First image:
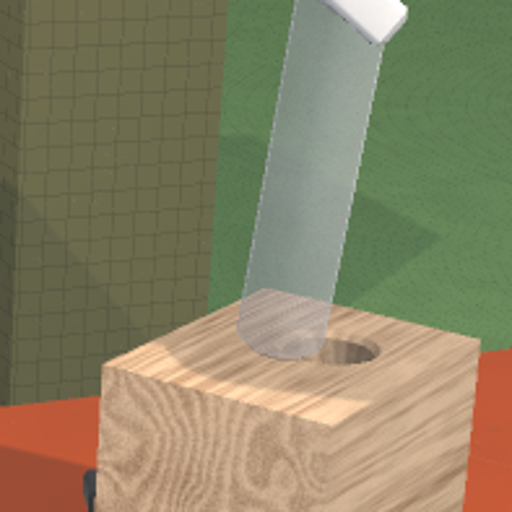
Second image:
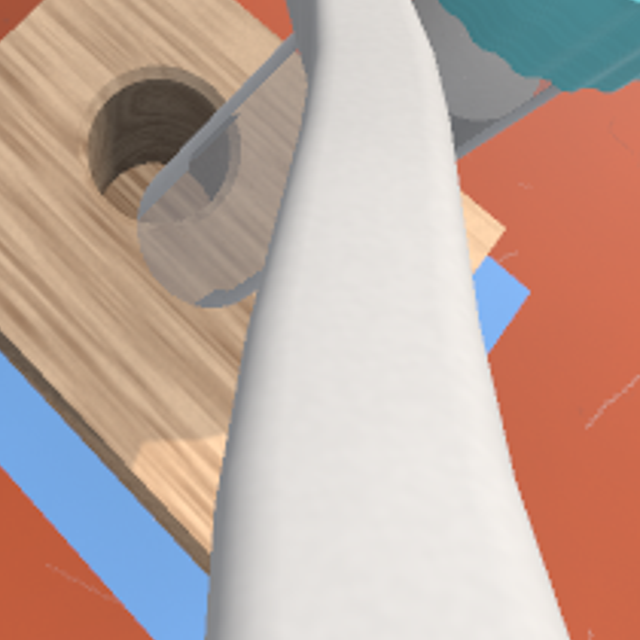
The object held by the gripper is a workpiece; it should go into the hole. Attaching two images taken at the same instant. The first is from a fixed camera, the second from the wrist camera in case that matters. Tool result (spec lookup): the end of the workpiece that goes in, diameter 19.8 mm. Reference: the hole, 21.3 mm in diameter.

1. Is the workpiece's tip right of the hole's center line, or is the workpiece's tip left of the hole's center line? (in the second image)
right
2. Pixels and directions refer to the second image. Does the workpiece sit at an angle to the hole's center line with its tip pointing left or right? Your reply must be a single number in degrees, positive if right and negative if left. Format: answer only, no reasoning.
-16
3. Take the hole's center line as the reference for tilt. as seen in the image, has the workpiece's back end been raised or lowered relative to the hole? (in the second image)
it's been raised.
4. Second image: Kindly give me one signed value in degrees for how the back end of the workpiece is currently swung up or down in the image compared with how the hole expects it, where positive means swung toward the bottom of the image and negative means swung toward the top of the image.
-2°
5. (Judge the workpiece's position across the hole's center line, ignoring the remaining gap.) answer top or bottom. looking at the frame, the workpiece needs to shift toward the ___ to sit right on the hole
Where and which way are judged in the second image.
top
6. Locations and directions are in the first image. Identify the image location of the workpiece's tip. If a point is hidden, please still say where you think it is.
(279, 337)
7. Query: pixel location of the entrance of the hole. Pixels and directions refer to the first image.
(328, 346)
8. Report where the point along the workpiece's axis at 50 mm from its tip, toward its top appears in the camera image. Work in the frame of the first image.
(316, 145)
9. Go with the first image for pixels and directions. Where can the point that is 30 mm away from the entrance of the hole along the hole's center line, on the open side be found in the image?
(338, 220)
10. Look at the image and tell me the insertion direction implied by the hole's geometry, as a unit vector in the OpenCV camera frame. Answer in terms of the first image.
[-0.06, 0.94, 0.34]
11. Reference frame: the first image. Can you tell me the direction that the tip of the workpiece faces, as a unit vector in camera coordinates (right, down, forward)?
[-0.13, 0.81, 0.57]
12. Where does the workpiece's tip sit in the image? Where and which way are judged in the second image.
(203, 232)
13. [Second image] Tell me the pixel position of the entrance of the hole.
(158, 145)
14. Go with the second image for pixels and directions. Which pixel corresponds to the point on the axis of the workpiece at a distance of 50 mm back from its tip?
(347, 112)
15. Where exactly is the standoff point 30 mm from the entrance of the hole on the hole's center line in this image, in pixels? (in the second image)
(161, 76)
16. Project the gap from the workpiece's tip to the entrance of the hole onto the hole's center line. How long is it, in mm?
5 mm
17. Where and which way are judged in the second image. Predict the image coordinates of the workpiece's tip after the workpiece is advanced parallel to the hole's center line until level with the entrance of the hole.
(202, 240)
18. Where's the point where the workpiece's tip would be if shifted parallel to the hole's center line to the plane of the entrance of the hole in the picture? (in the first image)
(278, 356)
